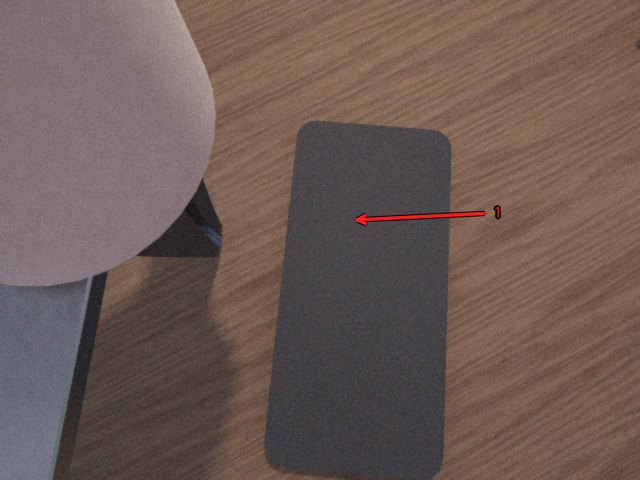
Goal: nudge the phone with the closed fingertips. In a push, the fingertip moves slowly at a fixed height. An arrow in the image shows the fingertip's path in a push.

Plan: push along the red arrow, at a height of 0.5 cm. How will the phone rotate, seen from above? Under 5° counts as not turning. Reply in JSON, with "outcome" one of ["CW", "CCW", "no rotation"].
{"outcome": "CCW"}

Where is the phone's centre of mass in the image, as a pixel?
(363, 285)
